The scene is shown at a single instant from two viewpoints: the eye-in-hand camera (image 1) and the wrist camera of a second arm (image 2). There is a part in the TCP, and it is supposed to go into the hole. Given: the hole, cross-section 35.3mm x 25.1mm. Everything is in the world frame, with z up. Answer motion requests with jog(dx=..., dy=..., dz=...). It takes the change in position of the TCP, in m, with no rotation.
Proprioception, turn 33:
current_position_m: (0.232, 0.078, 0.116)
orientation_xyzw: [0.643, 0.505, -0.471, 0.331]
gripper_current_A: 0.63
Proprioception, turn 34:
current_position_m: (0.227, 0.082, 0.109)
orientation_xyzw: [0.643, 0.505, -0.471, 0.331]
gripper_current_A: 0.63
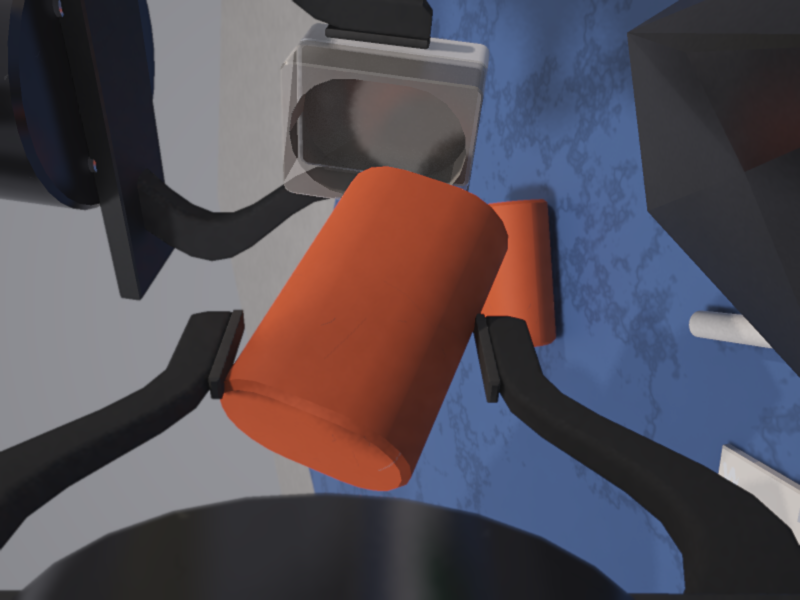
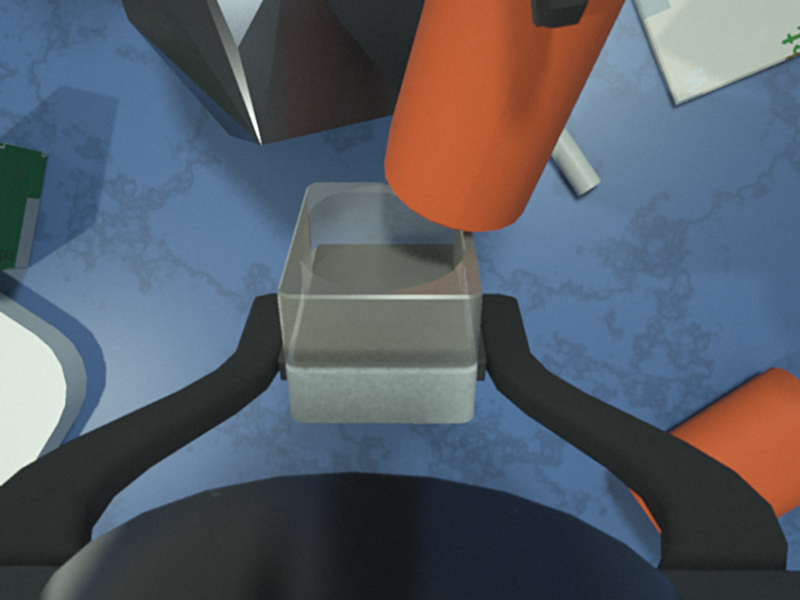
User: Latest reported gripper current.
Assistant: 0.63 A

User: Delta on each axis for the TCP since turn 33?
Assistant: (-0.005, 0.004, -0.007)
